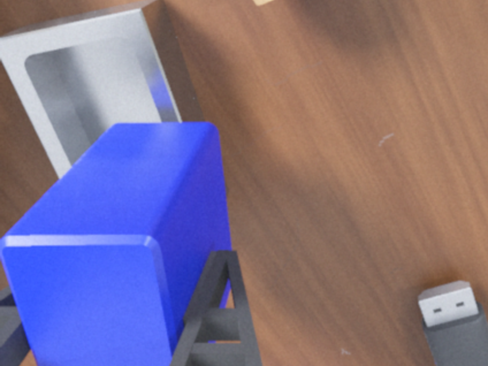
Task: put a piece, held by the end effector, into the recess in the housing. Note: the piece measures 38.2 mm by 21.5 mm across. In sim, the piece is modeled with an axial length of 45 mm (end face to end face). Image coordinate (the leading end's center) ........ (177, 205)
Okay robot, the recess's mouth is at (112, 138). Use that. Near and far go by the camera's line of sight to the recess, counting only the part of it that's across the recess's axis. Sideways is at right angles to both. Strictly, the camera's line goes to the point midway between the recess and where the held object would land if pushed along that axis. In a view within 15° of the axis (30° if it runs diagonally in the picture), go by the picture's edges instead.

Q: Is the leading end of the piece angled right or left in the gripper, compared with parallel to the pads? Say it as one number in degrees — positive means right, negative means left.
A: -2
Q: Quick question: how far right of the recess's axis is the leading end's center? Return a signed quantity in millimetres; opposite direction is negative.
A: +18.5
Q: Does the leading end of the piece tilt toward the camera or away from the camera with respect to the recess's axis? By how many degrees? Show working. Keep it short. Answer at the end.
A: Leading end at (177, 205)
30 mm back along its center line: (134, 288)
If it were straight, that would be at (130, 288)
The difference has a component of 2.4 px toward the camera
At about 4.75 px/mm, that's 2.4 / 4.75 = 0.5 mm
Its back end leans asin(0.5 / 30) = 1° that way, so its leading end points away from the camera
=> Away, 1°
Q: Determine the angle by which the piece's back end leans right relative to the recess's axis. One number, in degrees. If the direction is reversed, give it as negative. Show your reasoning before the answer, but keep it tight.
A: Leading end at (177, 205)
30 mm back along its center line: (134, 288)
If it were straight, that would be at (130, 288)
The difference has a component of 2.6 px right
At about 6.06 px/mm, that's 2.6 / 6.06 = 0.4 mm
Its back end leans asin(0.4 / 30) = 1° that way, so its leading end points left
=> +1
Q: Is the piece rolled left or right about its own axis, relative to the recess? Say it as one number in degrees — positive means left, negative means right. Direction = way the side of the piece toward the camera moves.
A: -12
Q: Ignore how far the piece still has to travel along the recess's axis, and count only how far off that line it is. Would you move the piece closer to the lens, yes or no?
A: Yes
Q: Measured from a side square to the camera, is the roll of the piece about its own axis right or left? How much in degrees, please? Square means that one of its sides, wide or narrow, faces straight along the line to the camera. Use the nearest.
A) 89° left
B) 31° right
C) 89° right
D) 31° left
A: D
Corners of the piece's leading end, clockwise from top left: (114, 125), (214, 125), (231, 275), (144, 276)
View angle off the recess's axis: 30°
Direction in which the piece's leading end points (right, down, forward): [-0.04, -0.47, 0.88]
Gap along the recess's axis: 4.5 mm
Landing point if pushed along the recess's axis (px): (182, 195)
